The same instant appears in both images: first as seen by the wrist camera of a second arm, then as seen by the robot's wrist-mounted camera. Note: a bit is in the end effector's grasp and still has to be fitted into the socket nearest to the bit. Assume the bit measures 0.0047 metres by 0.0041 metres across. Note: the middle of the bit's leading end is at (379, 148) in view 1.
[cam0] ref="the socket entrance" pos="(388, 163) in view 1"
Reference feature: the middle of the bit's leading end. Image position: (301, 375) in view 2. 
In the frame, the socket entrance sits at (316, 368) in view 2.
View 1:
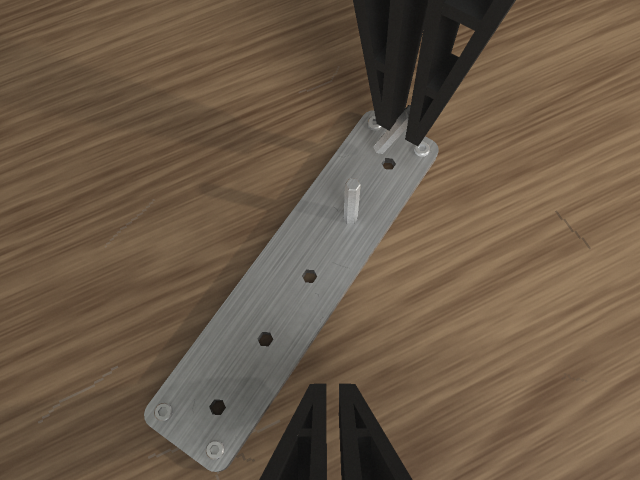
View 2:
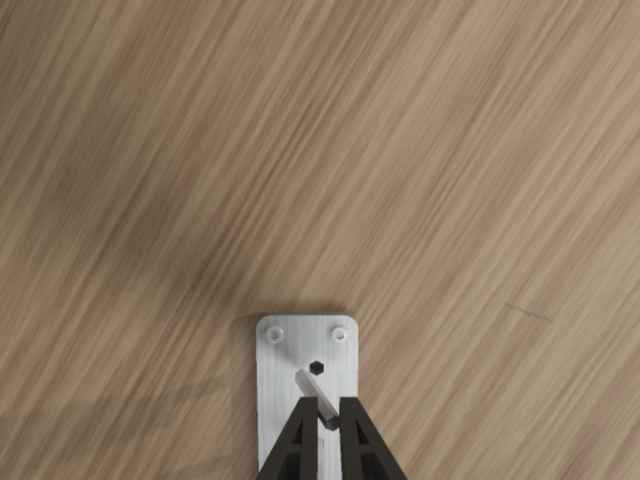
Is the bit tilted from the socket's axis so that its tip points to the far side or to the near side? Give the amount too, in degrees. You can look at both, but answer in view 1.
7° to the far side

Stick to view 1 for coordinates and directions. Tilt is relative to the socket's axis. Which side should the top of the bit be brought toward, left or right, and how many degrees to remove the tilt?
Left, 15°

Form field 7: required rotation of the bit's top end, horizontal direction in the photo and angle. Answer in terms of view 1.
Left, 15°

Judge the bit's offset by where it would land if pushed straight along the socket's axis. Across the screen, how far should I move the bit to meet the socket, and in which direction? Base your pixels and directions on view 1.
4 mm to the right

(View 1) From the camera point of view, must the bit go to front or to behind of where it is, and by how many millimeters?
To front, 2 mm
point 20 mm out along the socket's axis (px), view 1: (394, 133)
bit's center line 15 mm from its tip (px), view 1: (394, 131)
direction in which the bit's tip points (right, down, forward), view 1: [-0.23, 0.21, 0.95]
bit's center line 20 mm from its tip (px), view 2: (321, 405)
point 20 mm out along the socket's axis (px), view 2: (316, 397)
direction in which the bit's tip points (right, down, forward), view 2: [-0.29, -0.19, 0.94]
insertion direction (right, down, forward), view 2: [0.00, -0.20, 0.98]
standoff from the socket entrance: 6 mm
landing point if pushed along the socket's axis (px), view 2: (301, 367)
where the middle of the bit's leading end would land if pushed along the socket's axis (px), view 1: (378, 157)

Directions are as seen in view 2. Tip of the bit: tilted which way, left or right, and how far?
17° to the left

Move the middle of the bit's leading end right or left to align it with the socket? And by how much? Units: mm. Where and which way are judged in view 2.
4 mm right

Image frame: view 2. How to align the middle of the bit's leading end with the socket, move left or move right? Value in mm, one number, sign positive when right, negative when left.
4
